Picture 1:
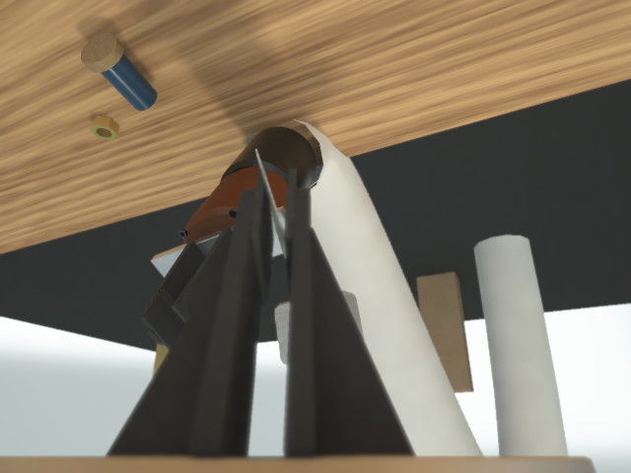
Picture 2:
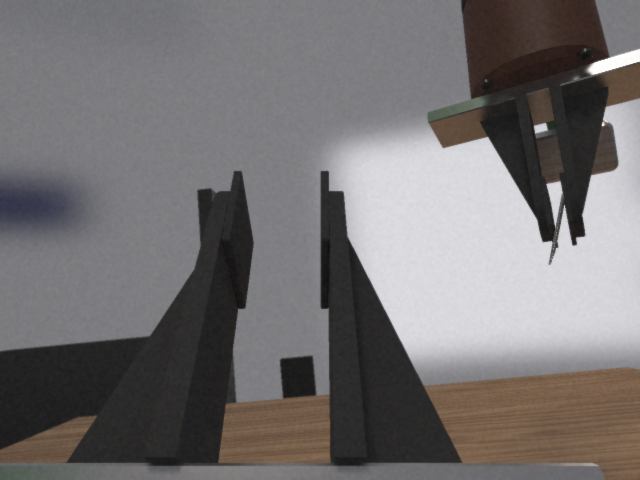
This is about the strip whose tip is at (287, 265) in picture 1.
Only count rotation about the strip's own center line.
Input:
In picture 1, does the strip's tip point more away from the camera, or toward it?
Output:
Away
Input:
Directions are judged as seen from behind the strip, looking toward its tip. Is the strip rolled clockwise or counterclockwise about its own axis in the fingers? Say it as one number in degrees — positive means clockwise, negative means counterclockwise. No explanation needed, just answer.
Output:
-19
